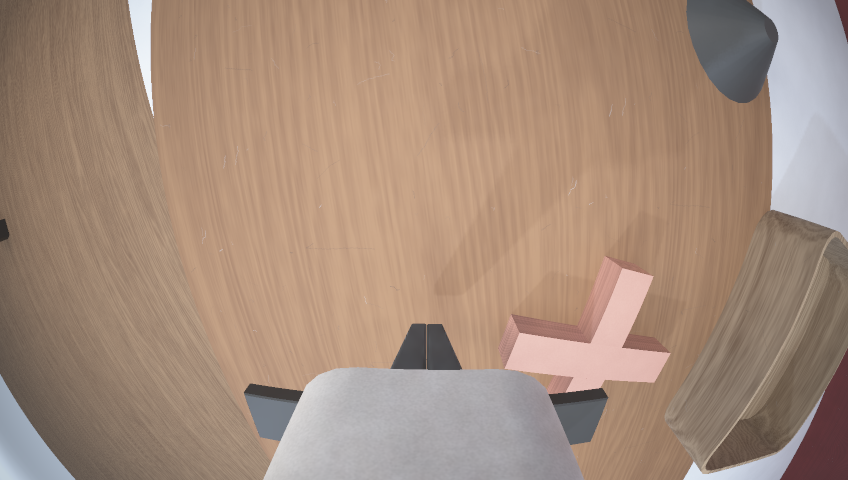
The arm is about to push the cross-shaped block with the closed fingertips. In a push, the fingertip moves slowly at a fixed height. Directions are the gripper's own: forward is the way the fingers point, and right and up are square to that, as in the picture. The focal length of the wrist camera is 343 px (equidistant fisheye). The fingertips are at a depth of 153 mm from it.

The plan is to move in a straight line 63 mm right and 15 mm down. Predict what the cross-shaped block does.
It slides along with almost no turn.

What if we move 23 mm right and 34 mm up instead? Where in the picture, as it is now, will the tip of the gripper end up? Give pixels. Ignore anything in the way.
(482, 258)
